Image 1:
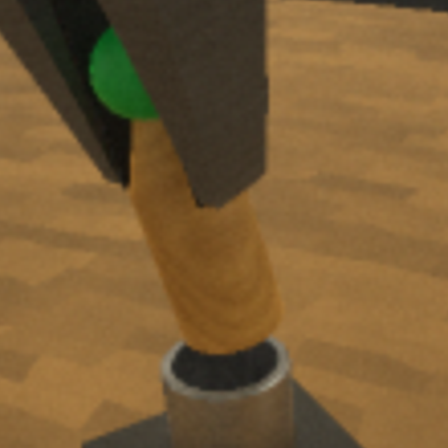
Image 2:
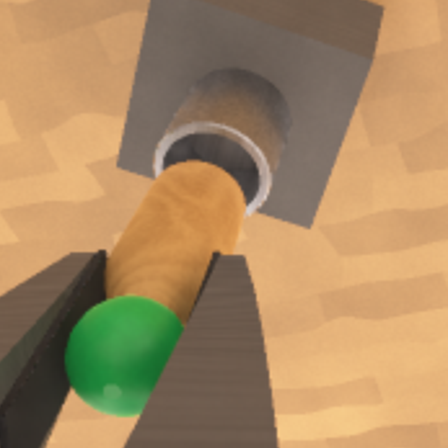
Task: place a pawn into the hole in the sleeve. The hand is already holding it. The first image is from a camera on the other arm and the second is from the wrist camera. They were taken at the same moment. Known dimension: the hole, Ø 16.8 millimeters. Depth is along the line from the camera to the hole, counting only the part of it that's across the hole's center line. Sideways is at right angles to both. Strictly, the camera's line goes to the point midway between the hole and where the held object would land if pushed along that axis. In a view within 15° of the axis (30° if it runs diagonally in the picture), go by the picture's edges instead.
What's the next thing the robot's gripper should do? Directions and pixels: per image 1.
Swing the pawn's rear end 10° right and 3° farther from the camera, pivoting on its leading end. Move the pawn 2.0 mm left and 0.6 mm closer to the camera. Then push it straight in.
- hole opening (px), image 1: (224, 360)
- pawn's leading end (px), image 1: (233, 323)
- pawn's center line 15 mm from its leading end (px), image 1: (206, 242)
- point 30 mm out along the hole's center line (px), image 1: (205, 185)
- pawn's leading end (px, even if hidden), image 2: (197, 204)
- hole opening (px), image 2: (211, 175)
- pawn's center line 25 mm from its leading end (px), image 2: (163, 279)
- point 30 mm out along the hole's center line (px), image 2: (159, 288)
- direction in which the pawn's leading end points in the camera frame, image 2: [0.00, -0.39, 0.92]
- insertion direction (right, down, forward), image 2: [0.08, -0.54, 0.84]
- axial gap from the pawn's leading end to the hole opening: 6.2 mm
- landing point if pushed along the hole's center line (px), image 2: (207, 184)
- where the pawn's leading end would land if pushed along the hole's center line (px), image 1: (237, 357)
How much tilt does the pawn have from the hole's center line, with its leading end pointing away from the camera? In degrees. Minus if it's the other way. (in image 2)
11
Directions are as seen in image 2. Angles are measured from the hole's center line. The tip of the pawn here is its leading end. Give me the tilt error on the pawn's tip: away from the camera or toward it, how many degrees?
Away from the camera, 11°
